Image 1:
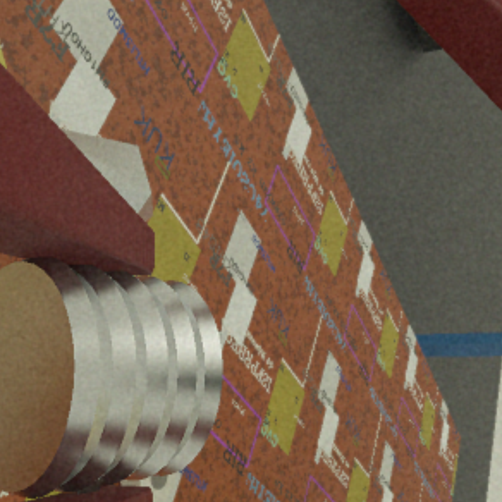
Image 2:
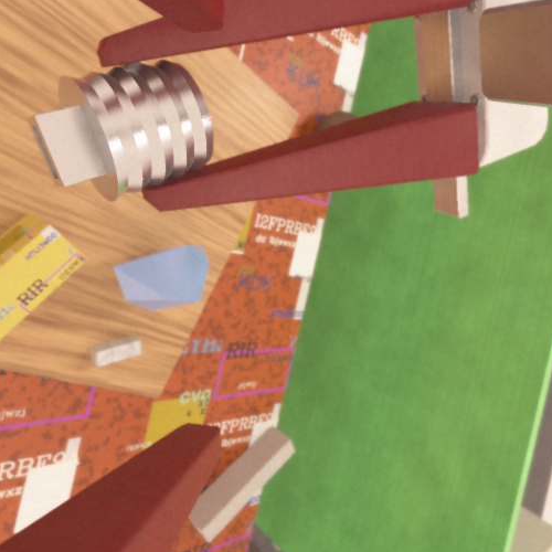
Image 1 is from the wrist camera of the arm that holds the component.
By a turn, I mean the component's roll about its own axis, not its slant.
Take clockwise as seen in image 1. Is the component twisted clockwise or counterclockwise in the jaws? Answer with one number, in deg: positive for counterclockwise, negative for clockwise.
-6.8
